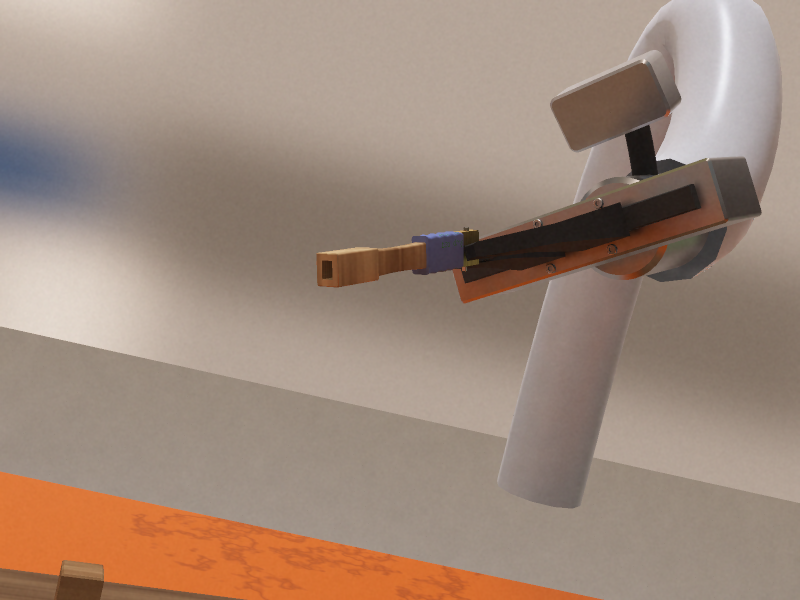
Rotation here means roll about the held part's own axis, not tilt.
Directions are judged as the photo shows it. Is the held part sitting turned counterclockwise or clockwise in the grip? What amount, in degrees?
Clockwise, 18°
